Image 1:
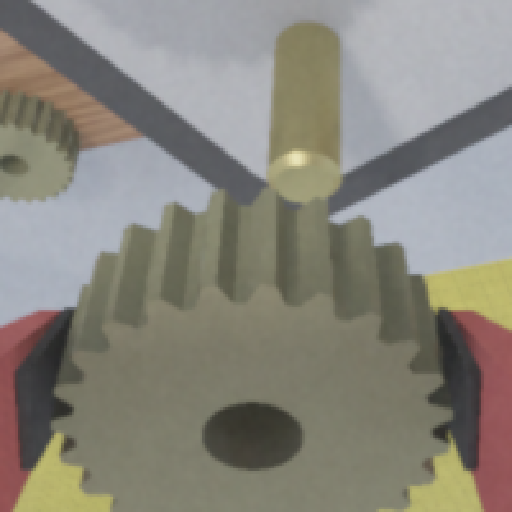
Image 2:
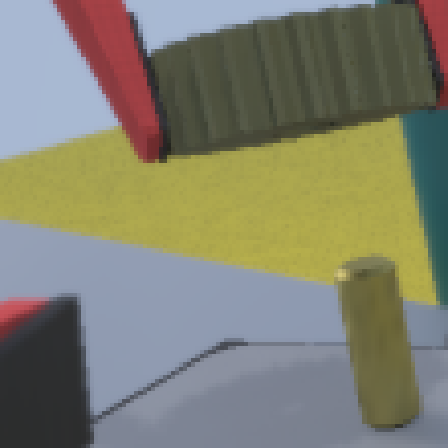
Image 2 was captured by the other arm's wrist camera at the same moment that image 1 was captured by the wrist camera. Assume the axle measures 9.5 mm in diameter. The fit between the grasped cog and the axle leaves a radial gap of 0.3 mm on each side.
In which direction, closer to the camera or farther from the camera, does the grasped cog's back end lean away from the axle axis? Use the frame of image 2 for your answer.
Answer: farther
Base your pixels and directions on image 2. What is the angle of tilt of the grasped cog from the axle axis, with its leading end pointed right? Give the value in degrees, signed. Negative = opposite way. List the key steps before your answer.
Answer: Leading end at (305, 129)
10 mm back along its center line: (291, 63)
If it were straight, that would be at (292, 63)
The difference has a component of 1.6 px left
At about 6.97 px/mm, that's 1.6 / 6.97 = 0.2 mm
Its back end leans asin(0.2 / 10) = 1° that way, so its leading end points right
Answer: 1
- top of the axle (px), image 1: (304, 184)
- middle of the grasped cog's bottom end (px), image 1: (256, 335)
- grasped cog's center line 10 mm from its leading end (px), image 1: (254, 402)
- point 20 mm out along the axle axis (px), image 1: (299, 319)
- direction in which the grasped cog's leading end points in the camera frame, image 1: [0.00, -0.62, 0.79]
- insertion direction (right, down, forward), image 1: [0.03, -0.80, 0.60]
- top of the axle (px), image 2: (363, 262)
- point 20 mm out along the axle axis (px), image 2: (339, 137)
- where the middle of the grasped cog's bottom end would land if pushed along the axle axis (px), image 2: (333, 270)
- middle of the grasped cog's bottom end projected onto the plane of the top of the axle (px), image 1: (266, 183)
